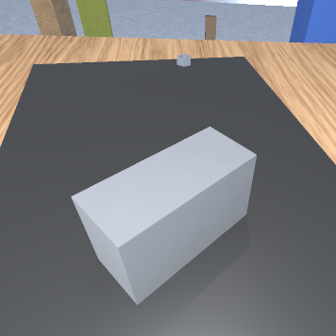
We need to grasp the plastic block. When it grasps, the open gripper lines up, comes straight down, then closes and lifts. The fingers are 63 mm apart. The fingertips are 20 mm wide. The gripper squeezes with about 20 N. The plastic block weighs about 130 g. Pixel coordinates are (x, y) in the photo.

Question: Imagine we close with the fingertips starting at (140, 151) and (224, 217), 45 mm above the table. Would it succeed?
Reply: Yes.
